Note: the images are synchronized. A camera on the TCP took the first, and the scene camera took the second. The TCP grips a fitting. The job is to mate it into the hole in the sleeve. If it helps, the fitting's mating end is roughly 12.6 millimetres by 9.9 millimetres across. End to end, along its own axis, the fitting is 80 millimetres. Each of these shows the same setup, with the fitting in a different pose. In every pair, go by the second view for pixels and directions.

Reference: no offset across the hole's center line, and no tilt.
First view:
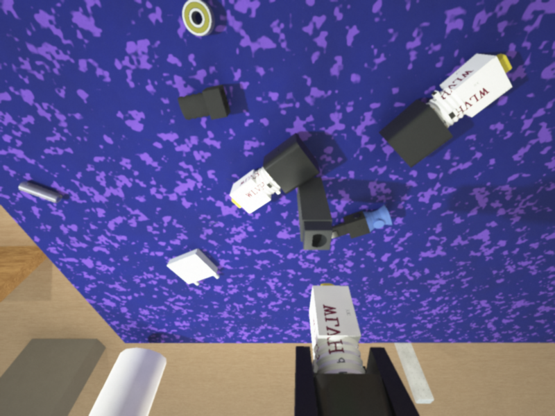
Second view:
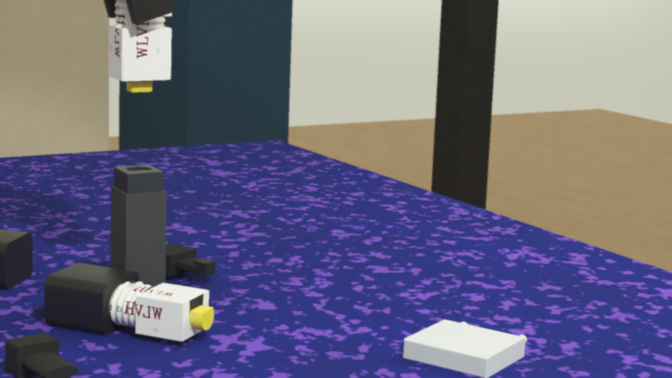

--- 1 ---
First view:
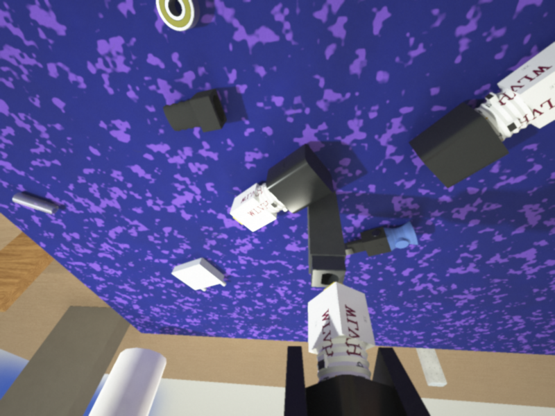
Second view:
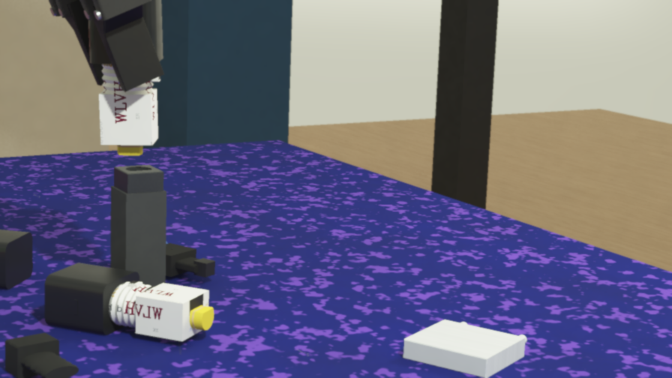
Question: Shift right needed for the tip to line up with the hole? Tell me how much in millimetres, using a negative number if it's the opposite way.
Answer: +4.3
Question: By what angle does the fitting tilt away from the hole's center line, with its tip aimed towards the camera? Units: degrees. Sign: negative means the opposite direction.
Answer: -1.5

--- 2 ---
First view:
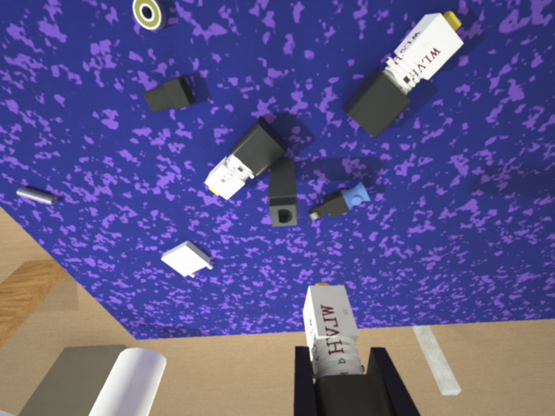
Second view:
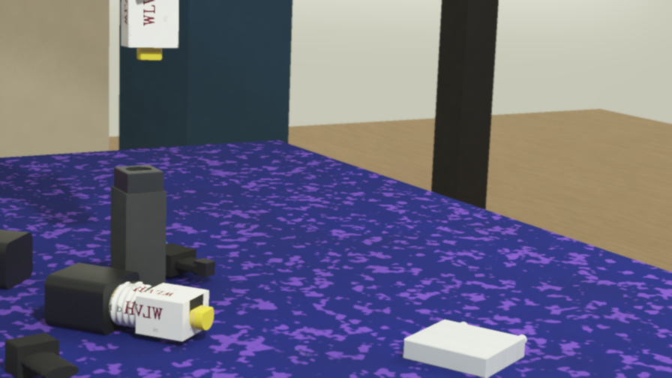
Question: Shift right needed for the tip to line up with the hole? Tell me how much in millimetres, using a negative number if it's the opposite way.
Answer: -4.8
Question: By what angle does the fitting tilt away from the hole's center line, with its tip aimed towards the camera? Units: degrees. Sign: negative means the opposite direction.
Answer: +3.7

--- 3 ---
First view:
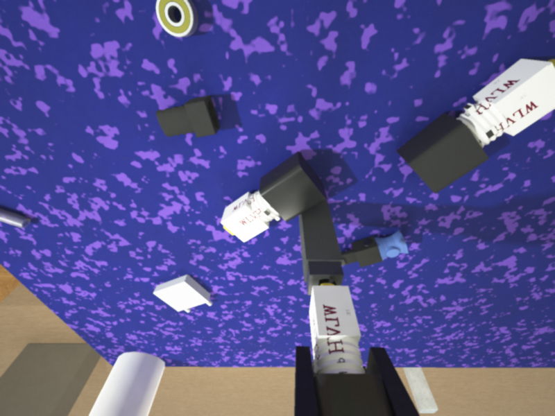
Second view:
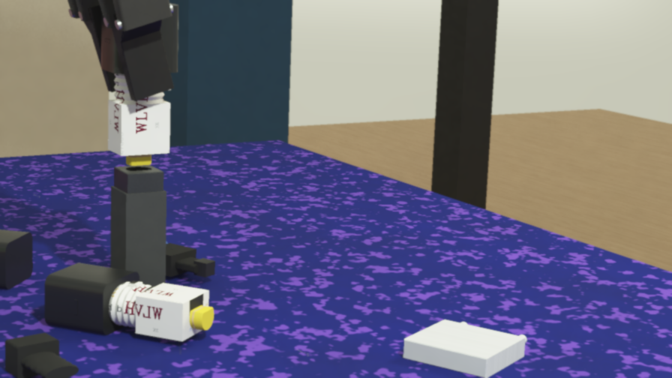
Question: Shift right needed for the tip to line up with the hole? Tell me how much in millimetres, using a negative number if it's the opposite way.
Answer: +0.1
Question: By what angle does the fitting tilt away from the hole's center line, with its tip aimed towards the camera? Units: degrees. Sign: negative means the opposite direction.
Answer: 0.0

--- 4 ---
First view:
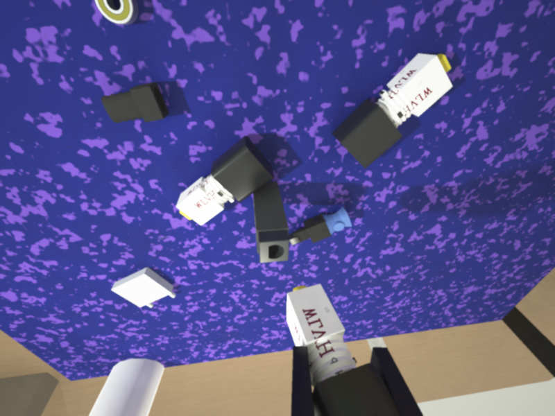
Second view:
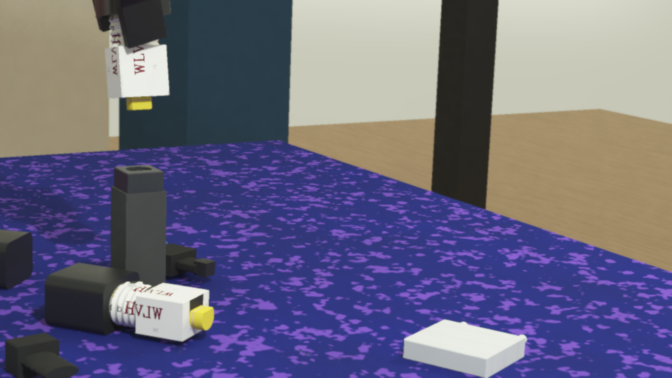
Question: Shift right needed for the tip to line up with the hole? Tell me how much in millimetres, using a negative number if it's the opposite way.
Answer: -0.1
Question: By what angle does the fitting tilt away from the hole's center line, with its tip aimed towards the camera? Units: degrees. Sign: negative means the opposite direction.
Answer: +8.9

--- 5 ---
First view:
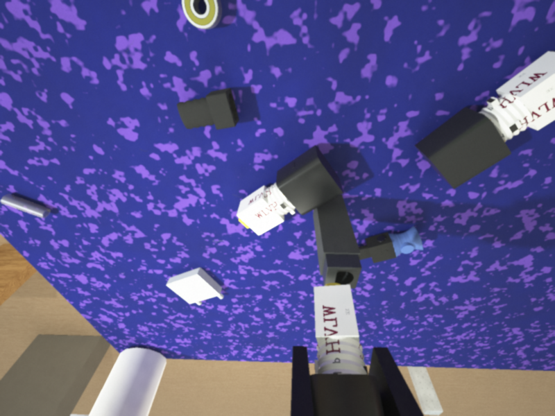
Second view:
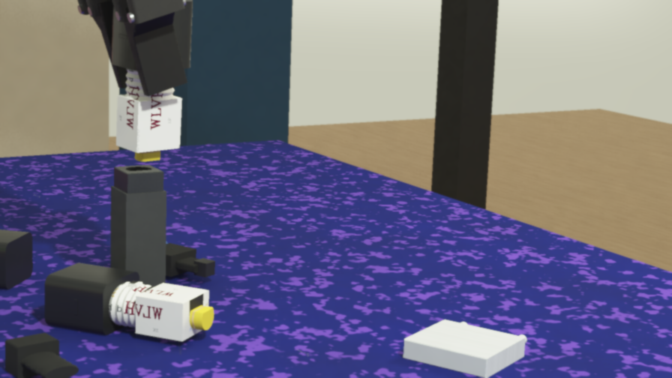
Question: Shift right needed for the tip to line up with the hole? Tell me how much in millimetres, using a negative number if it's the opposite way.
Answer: -4.3
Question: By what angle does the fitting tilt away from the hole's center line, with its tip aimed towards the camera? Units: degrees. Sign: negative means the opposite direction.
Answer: -2.2
